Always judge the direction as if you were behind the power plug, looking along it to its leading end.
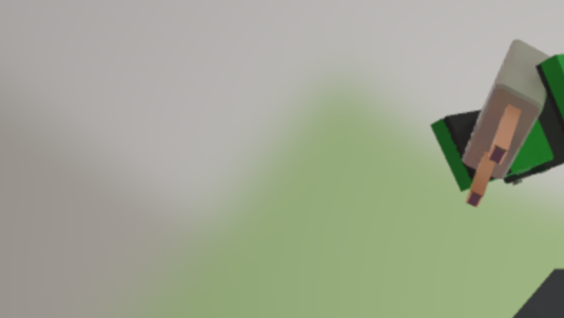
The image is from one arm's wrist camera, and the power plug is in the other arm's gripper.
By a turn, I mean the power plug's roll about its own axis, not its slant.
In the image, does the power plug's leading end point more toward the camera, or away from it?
toward
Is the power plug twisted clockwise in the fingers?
yes
